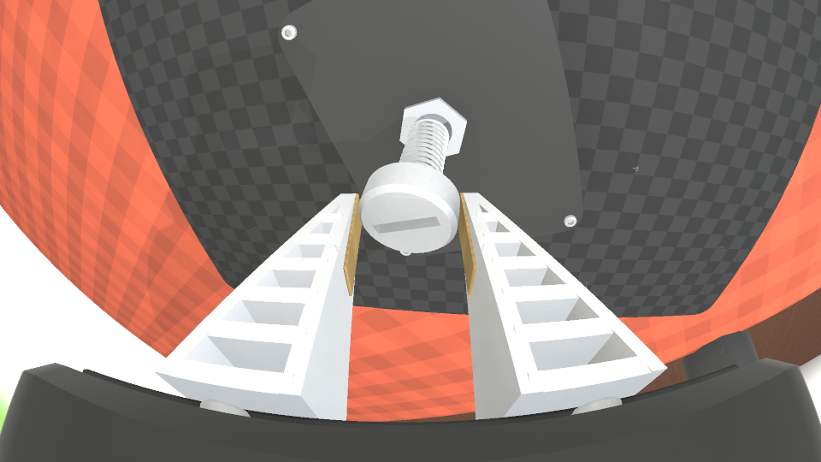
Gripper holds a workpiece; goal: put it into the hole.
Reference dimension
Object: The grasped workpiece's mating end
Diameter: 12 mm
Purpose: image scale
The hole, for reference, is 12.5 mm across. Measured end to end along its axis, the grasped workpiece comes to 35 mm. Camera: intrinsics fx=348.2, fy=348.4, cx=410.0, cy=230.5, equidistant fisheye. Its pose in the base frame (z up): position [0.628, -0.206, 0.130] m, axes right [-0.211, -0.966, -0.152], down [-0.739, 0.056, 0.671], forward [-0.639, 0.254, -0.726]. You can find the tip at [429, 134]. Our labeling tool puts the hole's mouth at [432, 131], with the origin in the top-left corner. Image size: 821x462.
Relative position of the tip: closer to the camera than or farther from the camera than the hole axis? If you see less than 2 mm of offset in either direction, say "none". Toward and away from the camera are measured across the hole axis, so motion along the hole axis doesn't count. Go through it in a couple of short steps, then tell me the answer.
Tip at [429, 134], hole at [432, 131]
Gap along the axis ≈ 8.1 mm
Pushed straight in, it lands at [432, 123]
Its miss has a component of 8.1 px closer to the camera
Scale that way ≈ 2.83 px/mm
Offset = 8.1 / 2.83 = 2.9 mm
Answer: Closer
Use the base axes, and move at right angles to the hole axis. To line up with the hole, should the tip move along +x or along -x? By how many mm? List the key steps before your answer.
Move right ≈ 0.6 mm, along [-0.38, -0.93, 0.00]
Move farther from the camera ≈ 2.9 mm, along [-0.93, 0.38, 0.00]
x: 0.6 × -0.38 + 2.9 × -0.93 = -2.9 mm
Answer: -x, 2.9 mm
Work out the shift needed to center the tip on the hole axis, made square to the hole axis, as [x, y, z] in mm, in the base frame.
[-2.9, 0.5, 0.0]
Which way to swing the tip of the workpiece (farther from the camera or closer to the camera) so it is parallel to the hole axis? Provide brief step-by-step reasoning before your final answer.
If it were straight, the workpiece would be seen about 27° from end-on
It's seen about 36° from end-on
Its back end leans 36 - 27 = 9° farther from the camera, so its tip points closer to the camera
Answer: Farther
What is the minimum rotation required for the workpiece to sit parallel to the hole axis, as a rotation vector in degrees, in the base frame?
[4, 7, 0]
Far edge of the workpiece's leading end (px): [426, 149]
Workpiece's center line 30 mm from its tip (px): [409, 208]
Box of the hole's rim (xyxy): [412, 113, 452, 148]
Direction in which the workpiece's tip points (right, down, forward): [0.19, -0.76, 0.62]
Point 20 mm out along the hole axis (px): [424, 164]
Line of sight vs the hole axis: 27°
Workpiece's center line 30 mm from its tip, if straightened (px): [415, 195]
